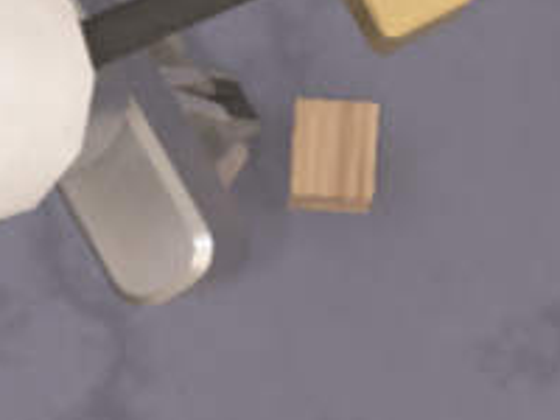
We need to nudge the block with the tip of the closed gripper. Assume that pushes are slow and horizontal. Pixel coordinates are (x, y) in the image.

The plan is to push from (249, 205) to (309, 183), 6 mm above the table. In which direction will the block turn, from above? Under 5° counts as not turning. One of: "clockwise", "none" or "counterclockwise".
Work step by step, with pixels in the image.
In the image, it goes mostly right.
The center of mass is at (332, 156). Projected to the push's height, it's at (331, 162).
The push's line passes below the center of mass.
Pushing right, below the center of mass, turns it counterclockwise.
Answer: counterclockwise
